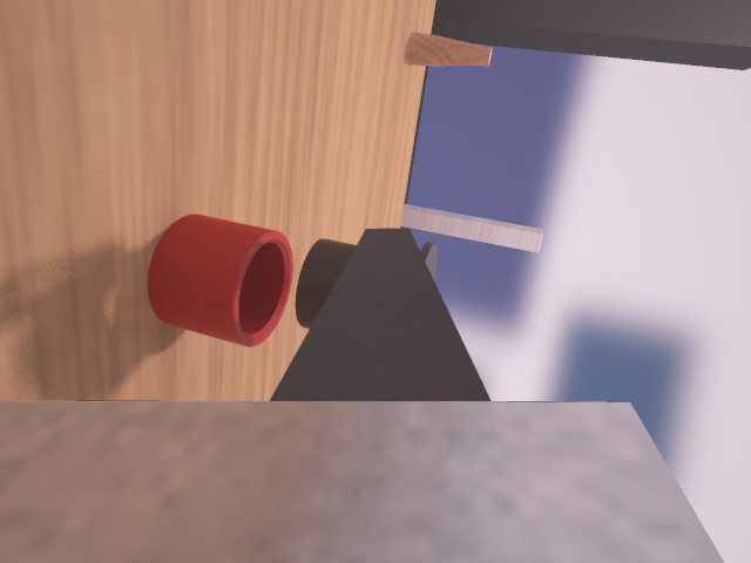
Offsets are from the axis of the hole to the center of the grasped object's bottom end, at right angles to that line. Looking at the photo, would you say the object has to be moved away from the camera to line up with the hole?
Yes
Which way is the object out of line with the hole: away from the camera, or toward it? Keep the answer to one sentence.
It is out of line toward the camera.
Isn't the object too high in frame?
Yes
